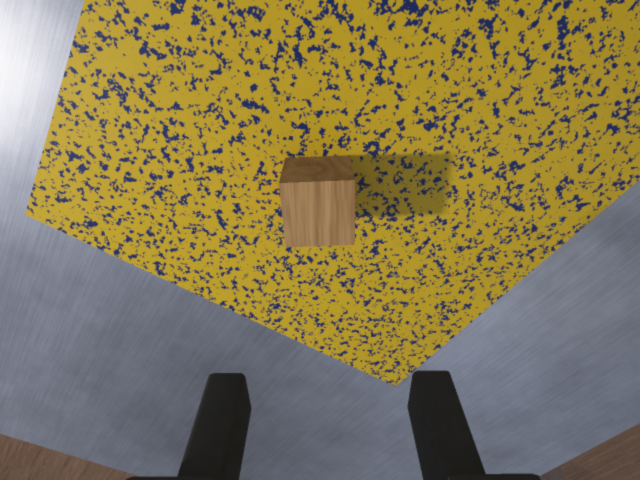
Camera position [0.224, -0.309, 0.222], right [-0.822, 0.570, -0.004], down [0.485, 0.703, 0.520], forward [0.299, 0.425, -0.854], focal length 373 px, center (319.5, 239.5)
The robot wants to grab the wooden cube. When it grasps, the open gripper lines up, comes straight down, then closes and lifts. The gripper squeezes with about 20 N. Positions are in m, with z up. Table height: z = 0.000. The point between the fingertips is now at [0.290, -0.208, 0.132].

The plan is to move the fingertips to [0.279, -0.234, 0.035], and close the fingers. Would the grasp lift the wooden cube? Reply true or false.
true
